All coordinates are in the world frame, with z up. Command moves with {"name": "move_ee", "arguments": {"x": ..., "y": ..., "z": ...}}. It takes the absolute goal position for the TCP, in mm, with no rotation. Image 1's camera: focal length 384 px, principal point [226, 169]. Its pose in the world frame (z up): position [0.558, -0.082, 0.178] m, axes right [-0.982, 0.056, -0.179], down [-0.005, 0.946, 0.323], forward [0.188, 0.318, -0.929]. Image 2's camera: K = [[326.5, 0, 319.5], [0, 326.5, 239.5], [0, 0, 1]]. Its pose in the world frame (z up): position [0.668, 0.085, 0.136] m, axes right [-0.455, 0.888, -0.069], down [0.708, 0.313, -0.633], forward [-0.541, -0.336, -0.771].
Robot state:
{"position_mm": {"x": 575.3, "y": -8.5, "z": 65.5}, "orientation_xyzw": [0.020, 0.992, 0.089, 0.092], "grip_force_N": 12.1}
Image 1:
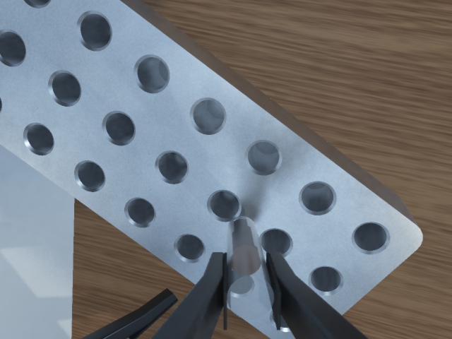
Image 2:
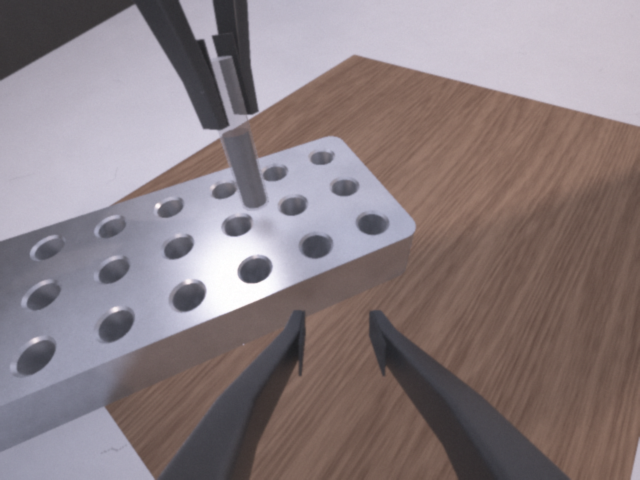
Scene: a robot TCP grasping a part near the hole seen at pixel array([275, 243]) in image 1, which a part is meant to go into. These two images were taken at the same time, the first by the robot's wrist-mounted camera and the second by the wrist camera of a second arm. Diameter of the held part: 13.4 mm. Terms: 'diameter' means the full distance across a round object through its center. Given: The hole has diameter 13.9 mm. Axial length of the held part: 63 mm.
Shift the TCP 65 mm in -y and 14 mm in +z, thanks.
{"name": "move_ee", "arguments": {"x": 575.3, "y": -73.5, "z": 79.5}}
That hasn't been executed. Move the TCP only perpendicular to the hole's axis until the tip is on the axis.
{"name": "move_ee", "arguments": {"x": 561.0, "y": 2.8, "z": 65.5}}
